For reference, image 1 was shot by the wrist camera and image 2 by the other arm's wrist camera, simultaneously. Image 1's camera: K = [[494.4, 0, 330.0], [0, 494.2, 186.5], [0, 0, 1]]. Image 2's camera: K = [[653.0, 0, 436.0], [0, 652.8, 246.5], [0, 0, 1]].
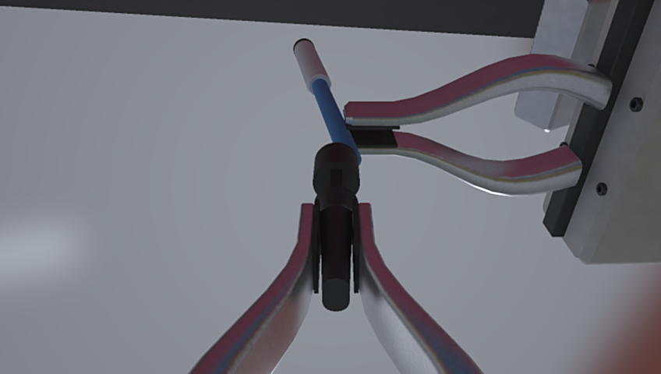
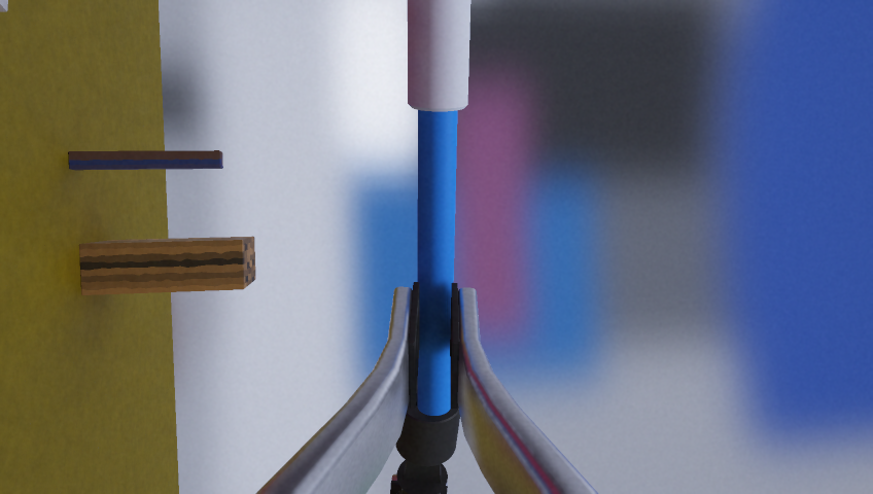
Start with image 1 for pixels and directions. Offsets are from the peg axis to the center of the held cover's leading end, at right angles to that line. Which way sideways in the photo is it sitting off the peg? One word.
left
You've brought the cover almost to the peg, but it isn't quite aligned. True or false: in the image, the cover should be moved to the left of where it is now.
False
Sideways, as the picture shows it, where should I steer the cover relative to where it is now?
Further right
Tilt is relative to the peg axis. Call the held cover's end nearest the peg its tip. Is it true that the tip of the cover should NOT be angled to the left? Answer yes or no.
no
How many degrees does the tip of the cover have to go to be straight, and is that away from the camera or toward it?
8°, toward the camera
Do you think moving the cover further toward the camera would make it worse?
Yes
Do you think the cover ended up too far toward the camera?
Yes
